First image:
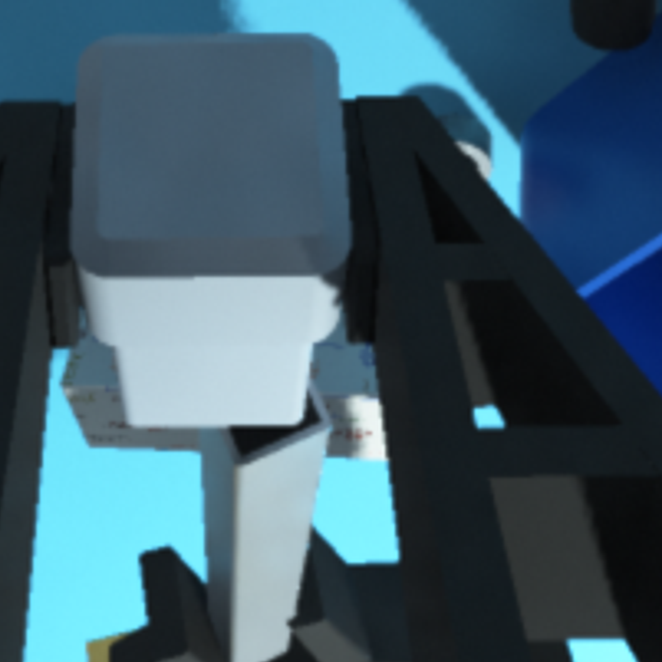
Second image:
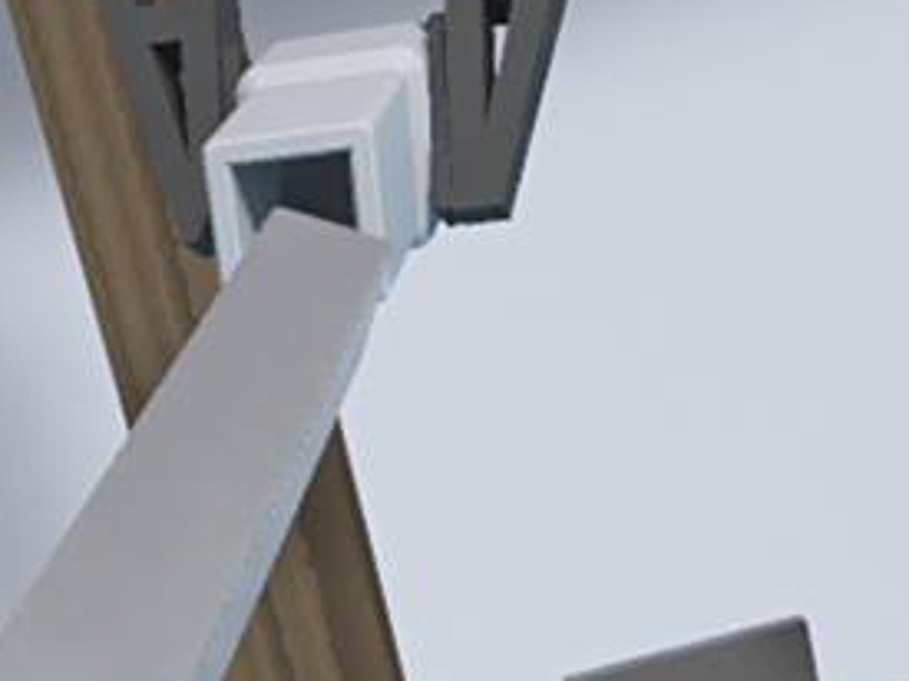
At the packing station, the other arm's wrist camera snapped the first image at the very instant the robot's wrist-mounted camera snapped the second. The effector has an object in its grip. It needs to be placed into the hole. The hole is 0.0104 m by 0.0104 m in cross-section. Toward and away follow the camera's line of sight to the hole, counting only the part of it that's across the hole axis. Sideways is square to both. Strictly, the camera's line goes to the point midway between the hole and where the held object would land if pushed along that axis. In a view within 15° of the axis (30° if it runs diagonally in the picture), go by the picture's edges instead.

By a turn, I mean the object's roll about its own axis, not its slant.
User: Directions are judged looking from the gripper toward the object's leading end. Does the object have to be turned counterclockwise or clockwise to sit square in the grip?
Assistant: counterclockwise

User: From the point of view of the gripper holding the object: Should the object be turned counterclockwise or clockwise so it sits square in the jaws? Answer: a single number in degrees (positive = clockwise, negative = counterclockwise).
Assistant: -13

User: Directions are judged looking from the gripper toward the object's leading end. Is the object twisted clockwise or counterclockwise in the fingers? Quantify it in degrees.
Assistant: clockwise, 13°
